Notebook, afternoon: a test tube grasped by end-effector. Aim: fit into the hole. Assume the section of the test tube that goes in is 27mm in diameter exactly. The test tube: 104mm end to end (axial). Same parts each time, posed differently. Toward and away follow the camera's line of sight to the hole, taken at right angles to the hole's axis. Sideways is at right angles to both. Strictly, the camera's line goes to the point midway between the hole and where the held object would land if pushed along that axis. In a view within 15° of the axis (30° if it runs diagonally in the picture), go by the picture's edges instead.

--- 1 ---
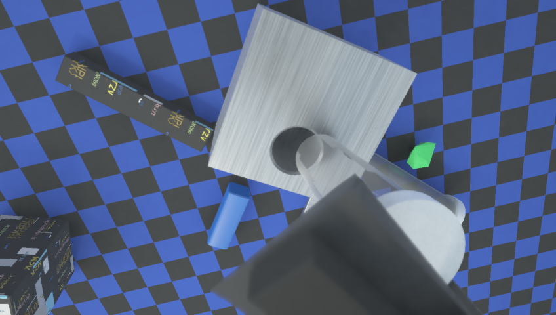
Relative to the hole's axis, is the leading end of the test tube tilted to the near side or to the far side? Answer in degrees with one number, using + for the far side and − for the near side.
9
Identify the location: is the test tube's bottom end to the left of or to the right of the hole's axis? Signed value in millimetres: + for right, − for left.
10.4
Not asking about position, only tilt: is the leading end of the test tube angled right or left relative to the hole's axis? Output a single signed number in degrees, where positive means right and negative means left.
-6

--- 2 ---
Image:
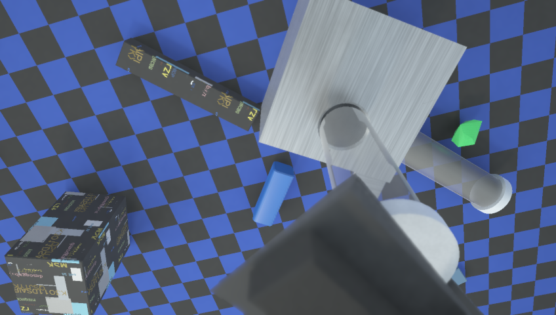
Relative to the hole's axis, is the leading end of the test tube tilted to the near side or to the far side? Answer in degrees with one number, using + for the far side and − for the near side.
3
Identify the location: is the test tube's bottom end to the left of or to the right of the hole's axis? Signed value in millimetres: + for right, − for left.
-0.6
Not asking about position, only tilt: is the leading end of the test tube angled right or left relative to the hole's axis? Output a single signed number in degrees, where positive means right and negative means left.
1

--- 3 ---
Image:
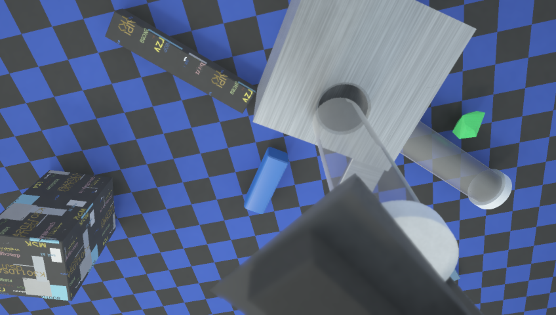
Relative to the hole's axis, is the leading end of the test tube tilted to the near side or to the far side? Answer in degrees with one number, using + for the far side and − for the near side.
-1
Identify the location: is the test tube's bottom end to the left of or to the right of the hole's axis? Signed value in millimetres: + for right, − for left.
-5.4
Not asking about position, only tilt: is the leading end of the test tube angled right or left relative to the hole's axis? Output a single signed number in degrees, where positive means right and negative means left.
0

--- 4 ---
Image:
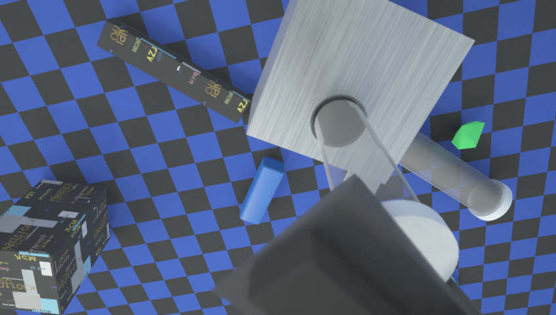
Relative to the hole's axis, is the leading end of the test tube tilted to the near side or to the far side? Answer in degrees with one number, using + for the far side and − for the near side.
0
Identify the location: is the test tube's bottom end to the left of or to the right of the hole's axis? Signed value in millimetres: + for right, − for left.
0.0
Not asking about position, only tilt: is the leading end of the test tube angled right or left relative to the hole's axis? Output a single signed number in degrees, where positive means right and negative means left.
0

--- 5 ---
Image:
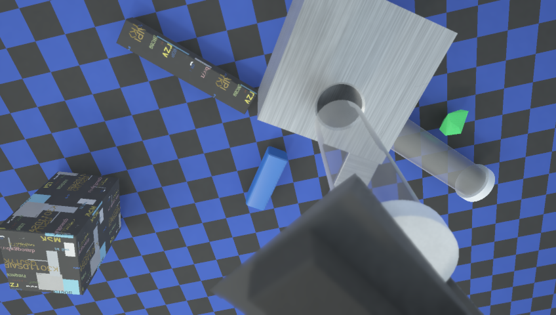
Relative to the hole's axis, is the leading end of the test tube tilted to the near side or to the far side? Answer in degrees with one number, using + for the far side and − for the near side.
0
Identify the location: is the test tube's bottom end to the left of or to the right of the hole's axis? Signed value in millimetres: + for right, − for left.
-5.0
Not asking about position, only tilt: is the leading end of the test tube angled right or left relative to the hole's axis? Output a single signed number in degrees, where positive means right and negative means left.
2

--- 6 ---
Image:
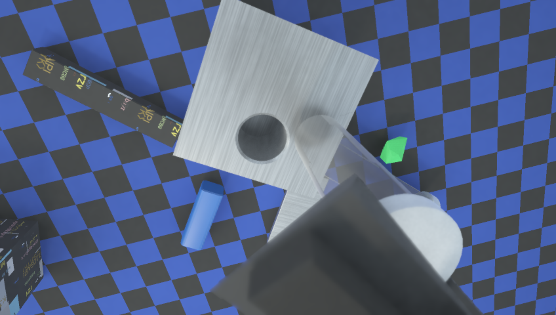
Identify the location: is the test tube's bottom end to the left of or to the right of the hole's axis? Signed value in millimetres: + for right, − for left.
28.6
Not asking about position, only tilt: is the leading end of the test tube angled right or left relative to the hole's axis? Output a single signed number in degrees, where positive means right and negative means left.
-1
